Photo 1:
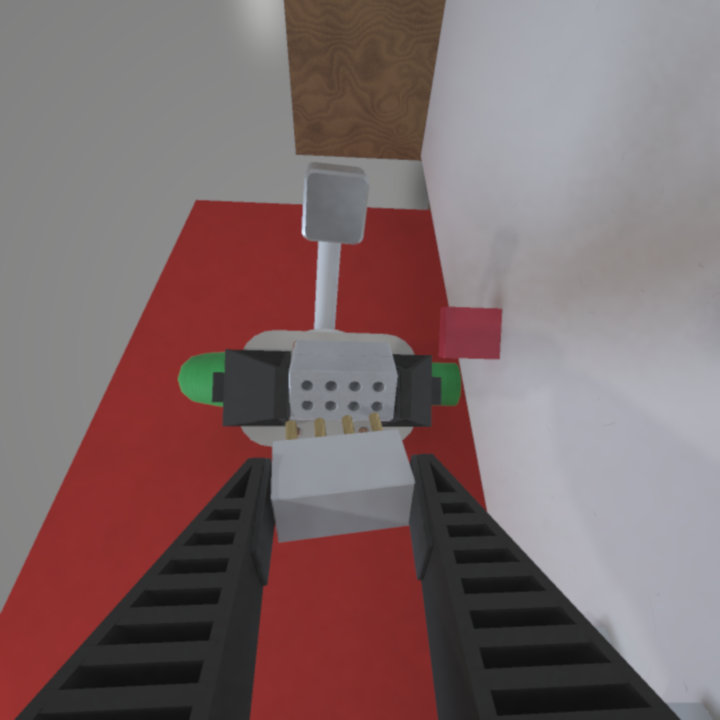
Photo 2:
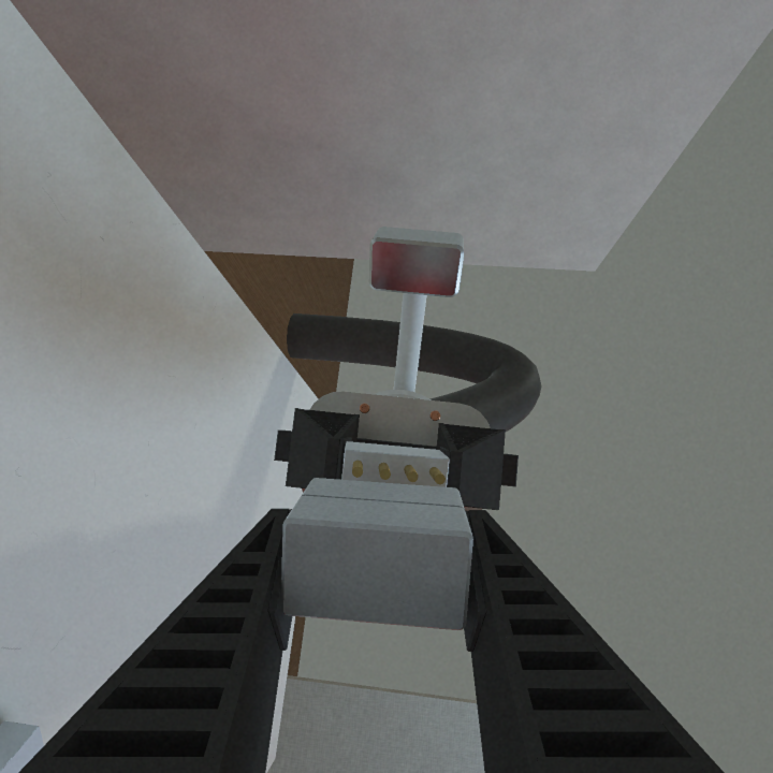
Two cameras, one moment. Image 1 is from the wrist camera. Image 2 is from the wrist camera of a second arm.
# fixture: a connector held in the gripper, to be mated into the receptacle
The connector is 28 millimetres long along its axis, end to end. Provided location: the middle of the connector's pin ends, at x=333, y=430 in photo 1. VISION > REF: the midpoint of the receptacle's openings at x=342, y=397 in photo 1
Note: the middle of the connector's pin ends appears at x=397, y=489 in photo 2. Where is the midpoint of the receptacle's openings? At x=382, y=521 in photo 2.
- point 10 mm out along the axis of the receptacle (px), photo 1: x=343, y=414
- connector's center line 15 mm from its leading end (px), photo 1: x=339, y=470
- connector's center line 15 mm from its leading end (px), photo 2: x=393, y=477
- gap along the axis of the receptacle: 19.7 mm
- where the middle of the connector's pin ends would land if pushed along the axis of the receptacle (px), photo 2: x=395, y=518
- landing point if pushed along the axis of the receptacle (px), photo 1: x=333, y=394

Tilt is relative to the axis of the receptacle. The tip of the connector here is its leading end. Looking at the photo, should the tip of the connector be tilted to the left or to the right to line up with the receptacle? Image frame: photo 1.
To the right.

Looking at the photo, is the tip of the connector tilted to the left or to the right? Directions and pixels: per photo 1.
To the left.

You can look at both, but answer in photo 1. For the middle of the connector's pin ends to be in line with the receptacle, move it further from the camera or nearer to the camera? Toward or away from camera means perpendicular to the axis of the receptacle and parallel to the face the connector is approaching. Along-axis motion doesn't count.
further

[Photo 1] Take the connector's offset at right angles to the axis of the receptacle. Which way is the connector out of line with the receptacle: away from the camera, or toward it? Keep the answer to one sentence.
It is out of line toward the camera.

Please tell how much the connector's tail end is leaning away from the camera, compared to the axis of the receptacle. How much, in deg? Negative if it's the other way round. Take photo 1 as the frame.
+7

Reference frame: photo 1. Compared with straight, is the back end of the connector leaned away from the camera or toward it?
Away from the camera

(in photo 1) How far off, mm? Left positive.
3.0 mm

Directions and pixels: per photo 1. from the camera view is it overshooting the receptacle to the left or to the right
to the left

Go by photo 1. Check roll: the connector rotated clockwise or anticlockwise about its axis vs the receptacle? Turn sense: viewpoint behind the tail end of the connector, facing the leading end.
anticlockwise

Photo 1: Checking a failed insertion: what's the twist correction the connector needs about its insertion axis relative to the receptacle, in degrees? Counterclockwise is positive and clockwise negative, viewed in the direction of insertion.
-3°

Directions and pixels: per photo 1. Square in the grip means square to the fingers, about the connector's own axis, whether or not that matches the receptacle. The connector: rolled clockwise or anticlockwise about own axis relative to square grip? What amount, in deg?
0°
